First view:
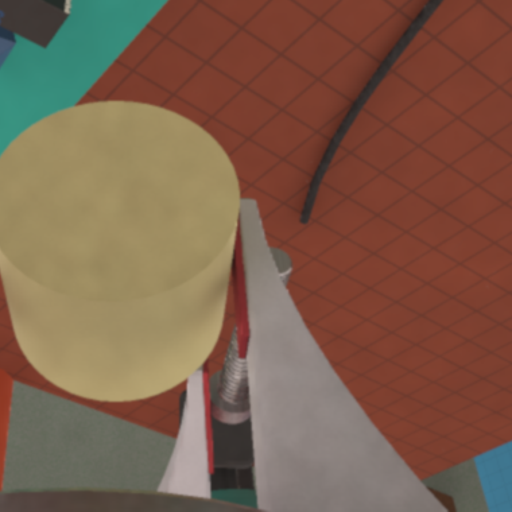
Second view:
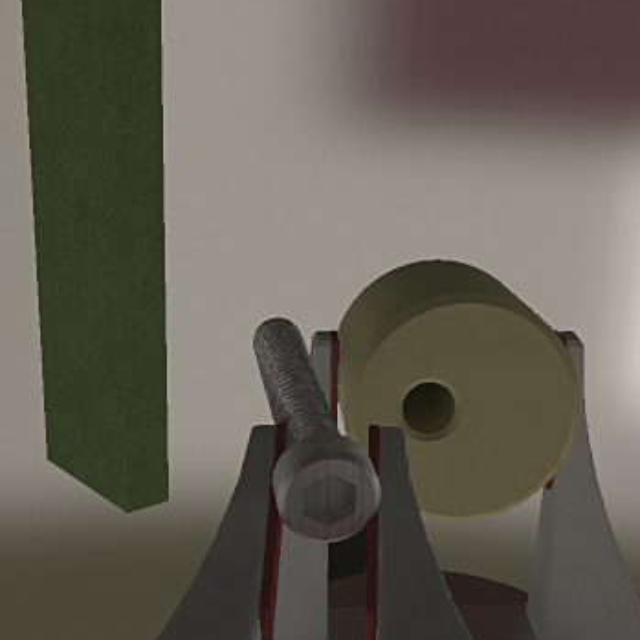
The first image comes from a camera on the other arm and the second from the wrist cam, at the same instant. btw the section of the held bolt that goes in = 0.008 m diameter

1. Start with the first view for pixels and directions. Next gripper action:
Tilt the held bolt's back end 5° right and 9° to the far side, pivoting on its tip. Move the held bolt 23.4 mm left and 16.2 mm to the near side. Then guide it straight in.
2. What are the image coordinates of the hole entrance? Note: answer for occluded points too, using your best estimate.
(148, 304)
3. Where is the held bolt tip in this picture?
(274, 260)
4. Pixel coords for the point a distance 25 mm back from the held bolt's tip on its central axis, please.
(250, 334)
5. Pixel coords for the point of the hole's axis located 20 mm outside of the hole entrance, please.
(148, 353)
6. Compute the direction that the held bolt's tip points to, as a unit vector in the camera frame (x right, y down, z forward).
[0.10, -0.72, -0.69]
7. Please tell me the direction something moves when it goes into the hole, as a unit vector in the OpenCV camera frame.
[0.00, -0.62, -0.78]
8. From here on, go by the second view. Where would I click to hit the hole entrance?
(429, 409)
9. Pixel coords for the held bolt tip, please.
(276, 339)
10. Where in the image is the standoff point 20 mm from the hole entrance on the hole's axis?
(448, 447)
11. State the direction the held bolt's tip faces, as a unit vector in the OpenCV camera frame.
[-0.18, -0.41, 0.90]
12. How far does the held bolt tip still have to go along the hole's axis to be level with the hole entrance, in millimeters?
3.5 mm
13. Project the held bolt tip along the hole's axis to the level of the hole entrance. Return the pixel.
(276, 334)
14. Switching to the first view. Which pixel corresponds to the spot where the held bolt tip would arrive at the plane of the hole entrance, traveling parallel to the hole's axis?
(276, 250)
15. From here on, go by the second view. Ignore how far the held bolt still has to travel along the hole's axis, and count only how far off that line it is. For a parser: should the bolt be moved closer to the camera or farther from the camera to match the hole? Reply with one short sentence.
It should be moved farther from the camera.
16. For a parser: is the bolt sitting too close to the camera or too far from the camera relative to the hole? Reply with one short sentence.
It is too close to the camera.
